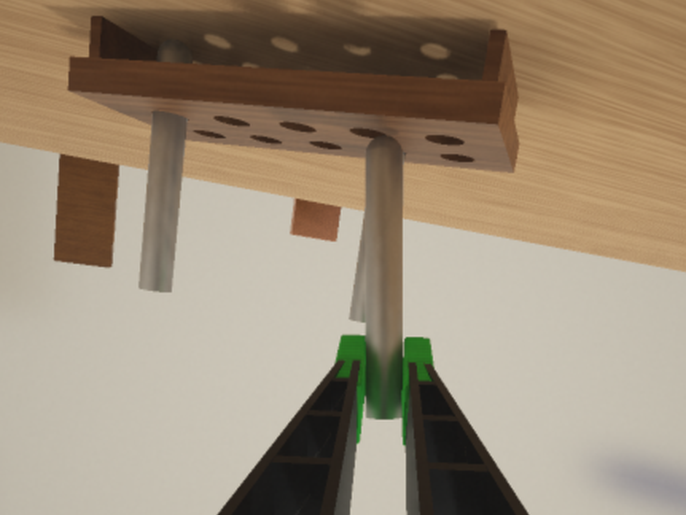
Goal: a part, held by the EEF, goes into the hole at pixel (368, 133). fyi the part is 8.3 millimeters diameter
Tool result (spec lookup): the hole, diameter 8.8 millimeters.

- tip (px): (384, 136)
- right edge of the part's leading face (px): (392, 136)
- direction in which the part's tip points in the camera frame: [0.00, -1.00, -0.05]
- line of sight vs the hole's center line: 78.1 degrees
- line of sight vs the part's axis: 71.4 degrees
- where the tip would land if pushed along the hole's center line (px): (385, 130)
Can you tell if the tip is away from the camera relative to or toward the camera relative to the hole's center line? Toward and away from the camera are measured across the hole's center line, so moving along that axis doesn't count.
toward
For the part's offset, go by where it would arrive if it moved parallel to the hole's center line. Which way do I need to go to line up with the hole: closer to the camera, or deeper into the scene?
Deeper into the scene.
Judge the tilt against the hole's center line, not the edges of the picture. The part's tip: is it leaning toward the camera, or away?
away
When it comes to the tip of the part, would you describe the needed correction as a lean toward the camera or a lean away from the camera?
Toward
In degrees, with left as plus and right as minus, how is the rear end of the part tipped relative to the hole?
-8.4°
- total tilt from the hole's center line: 11.0 degrees
